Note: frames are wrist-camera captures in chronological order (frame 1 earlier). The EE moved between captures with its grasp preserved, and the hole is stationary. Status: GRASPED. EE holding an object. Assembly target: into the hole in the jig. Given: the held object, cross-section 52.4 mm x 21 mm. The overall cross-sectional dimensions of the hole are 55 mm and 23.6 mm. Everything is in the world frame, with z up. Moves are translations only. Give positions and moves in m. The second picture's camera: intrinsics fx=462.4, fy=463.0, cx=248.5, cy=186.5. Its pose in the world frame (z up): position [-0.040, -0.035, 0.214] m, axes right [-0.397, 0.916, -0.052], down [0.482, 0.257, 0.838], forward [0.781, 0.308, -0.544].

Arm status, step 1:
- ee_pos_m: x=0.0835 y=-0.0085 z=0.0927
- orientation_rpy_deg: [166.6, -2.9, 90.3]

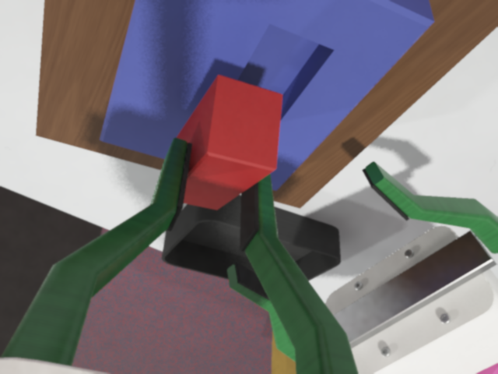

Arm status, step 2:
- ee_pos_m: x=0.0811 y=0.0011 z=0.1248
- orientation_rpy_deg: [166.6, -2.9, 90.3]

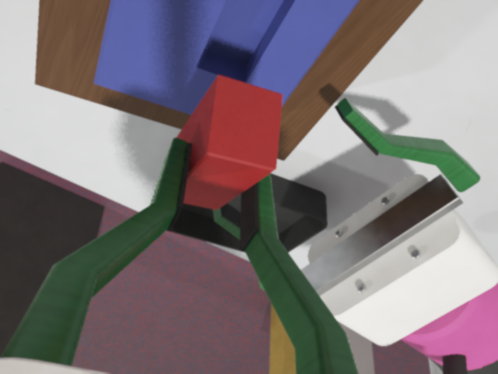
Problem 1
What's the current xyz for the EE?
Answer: x=0.0811 y=0.0011 z=0.1248

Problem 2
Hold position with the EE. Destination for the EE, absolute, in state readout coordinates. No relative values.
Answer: x=0.0811 y=0.0011 z=0.1248
